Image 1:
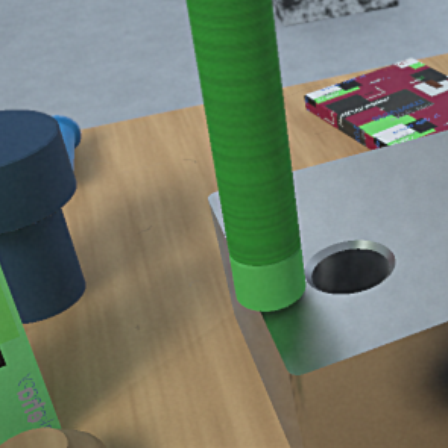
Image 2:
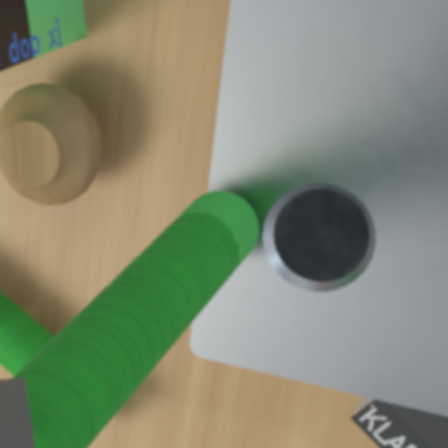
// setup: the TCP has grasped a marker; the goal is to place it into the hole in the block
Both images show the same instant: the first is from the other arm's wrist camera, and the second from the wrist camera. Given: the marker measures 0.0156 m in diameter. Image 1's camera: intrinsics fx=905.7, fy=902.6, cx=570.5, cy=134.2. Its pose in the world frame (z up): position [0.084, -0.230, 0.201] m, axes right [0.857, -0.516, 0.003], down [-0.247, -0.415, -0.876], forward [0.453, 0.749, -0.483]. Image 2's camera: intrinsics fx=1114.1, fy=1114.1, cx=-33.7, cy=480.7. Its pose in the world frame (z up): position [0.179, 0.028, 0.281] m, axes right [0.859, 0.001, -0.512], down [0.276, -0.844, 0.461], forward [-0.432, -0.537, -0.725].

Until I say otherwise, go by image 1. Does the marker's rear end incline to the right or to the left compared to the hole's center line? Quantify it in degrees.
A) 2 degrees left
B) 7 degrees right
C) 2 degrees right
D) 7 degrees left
C
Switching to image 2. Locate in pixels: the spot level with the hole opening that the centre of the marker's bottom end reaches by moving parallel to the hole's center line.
x=223, y=225
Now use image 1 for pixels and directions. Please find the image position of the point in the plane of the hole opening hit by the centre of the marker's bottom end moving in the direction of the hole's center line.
x=272, y=293
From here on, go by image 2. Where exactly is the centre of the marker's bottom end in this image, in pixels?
x=222, y=226
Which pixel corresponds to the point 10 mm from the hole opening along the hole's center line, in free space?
x=303, y=254
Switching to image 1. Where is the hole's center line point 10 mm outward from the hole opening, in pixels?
x=345, y=232
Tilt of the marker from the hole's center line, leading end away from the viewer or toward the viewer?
away
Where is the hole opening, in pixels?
x=350, y=266
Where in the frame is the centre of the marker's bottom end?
x=271, y=292
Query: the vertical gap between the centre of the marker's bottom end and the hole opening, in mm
0.5 mm
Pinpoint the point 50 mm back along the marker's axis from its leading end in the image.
x=244, y=105
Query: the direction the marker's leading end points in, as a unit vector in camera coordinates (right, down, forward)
[-0.05, 0.86, 0.50]
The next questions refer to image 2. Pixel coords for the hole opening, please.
x=318, y=238
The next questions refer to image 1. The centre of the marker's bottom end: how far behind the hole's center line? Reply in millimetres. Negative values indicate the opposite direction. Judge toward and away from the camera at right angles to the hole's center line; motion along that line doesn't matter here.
-4.7
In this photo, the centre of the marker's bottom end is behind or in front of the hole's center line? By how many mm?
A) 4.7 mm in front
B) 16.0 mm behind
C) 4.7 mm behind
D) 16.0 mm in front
A
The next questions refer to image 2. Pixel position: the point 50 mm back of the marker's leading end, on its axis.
x=129, y=327
